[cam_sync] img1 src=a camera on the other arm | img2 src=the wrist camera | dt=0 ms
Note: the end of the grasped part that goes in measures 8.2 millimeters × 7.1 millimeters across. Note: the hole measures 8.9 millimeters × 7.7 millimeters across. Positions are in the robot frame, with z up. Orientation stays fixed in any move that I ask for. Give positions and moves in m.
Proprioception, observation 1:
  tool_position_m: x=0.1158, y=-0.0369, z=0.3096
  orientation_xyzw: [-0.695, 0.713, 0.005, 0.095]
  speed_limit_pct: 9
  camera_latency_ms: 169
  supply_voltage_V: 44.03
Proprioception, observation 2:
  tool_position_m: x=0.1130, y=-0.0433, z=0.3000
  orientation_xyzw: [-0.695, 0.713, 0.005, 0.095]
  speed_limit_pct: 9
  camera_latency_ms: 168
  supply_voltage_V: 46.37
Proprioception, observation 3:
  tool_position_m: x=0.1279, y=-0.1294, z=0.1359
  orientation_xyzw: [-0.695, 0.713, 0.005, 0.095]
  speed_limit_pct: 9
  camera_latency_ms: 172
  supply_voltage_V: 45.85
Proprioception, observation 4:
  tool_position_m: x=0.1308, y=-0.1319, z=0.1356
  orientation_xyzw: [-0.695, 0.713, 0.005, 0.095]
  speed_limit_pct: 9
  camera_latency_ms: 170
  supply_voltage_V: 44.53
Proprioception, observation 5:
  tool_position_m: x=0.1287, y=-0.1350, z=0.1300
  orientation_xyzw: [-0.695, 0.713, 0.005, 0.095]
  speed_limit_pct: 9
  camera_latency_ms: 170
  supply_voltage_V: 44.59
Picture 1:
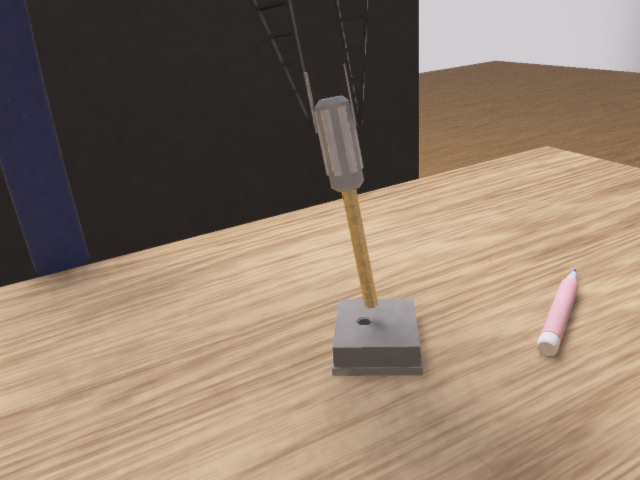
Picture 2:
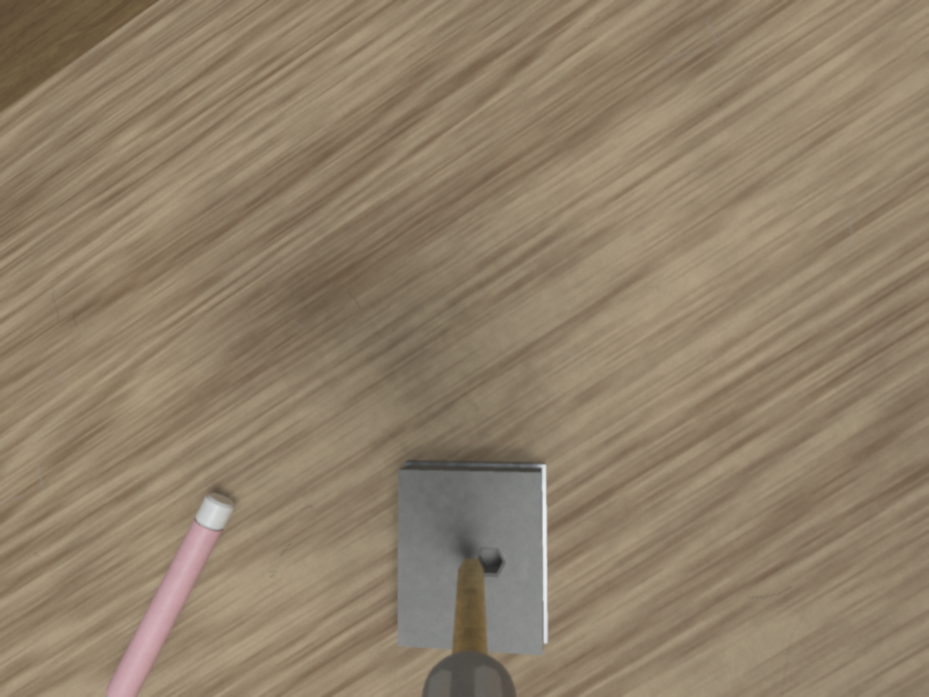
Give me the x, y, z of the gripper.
x=0.1287, y=-0.1350, z=0.1300
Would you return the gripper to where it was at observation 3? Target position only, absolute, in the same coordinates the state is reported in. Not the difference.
x=0.1279, y=-0.1294, z=0.1359
